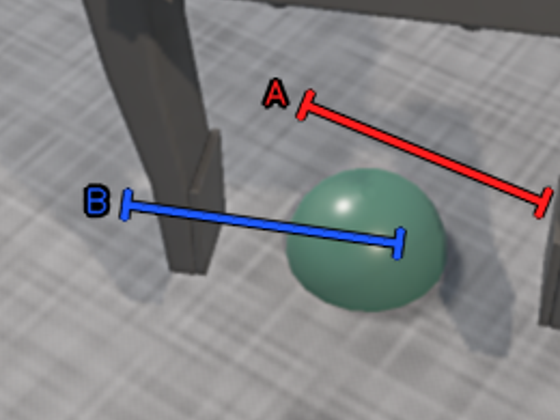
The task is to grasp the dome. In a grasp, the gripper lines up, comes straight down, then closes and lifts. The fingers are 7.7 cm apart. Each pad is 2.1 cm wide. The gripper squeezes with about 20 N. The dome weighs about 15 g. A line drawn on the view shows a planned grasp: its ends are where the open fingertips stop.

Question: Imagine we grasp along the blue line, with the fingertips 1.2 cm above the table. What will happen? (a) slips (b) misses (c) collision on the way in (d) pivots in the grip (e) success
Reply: c
